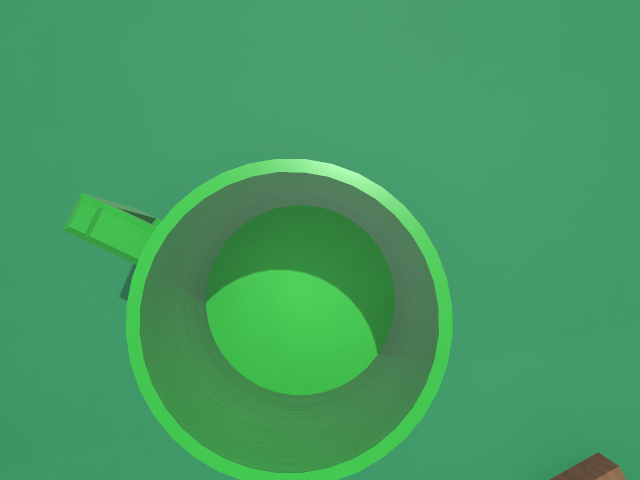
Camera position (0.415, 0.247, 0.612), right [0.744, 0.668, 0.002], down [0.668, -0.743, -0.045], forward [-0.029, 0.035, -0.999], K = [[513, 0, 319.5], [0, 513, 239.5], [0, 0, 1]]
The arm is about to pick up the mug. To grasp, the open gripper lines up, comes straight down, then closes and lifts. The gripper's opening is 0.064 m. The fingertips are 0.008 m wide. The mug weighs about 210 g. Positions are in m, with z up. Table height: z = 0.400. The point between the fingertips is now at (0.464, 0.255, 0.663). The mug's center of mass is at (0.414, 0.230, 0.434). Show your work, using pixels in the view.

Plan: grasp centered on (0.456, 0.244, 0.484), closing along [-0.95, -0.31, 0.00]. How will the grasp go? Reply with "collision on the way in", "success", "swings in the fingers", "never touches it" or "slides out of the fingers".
Open fingertips: (315, 329) and (553, 436)
Their height above the table: 0.084 m
Way in: clear.
Between the pads: nothing. They close 0.004 m short of it.
Answer: never touches it
